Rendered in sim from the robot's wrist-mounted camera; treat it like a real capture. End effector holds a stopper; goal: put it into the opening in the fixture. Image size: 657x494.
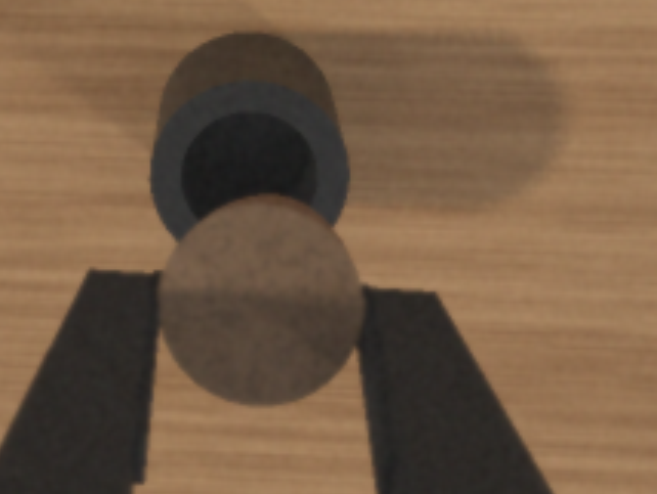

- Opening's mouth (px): (249, 177)
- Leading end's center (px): (267, 270)
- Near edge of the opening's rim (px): (245, 111)
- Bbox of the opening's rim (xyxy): [181, 111, 317, 241]
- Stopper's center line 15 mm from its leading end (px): (263, 290)
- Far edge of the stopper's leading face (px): (271, 344)
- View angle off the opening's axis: 16.7 degrees
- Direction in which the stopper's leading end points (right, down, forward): [0.15, -0.11, 0.98]
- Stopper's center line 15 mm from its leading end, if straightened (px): (270, 316)
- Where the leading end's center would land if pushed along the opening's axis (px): (259, 150)
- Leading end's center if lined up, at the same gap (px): (254, 302)
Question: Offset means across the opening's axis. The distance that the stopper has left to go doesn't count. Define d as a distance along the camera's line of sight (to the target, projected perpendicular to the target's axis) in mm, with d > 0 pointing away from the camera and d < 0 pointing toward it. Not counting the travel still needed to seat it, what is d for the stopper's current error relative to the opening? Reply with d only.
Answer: -4.0
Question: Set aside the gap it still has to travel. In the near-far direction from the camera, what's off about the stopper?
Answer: It's too near the camera.
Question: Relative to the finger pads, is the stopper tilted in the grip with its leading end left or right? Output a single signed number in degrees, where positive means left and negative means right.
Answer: -4.1
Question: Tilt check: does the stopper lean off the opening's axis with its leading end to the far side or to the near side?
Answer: Far side
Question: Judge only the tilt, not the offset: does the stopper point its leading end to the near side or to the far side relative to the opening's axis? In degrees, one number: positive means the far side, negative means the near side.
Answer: 11.4
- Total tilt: 11.7 degrees
